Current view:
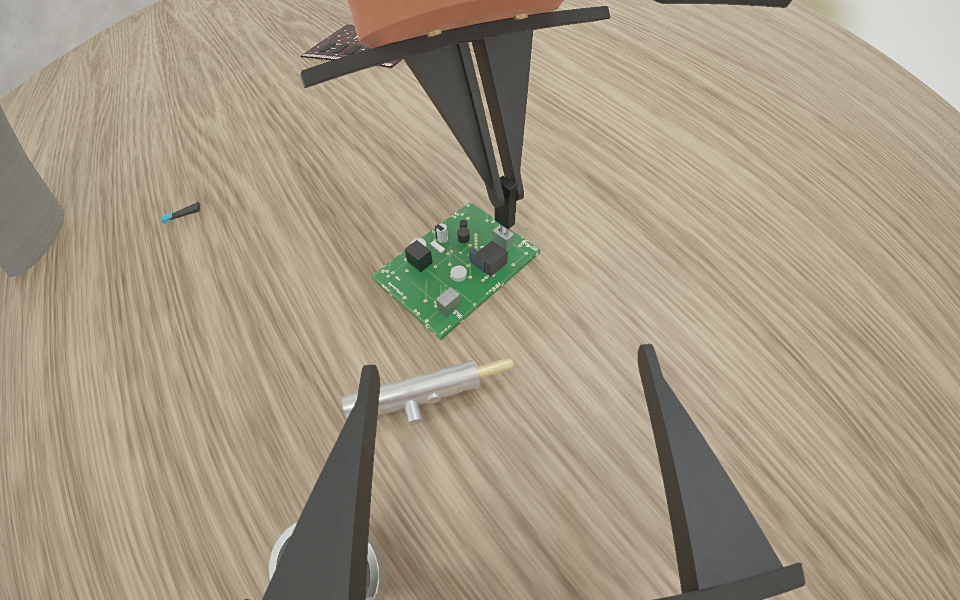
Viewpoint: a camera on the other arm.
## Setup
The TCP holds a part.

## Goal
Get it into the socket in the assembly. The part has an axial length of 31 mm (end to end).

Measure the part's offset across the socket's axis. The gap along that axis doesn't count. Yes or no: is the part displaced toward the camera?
Yes
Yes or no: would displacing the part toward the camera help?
No
